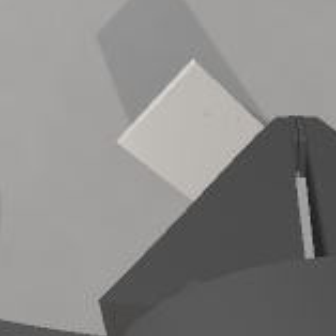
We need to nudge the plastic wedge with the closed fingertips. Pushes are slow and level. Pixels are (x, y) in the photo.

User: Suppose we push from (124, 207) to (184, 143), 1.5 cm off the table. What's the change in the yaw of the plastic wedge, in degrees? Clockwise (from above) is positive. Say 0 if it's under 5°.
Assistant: 0
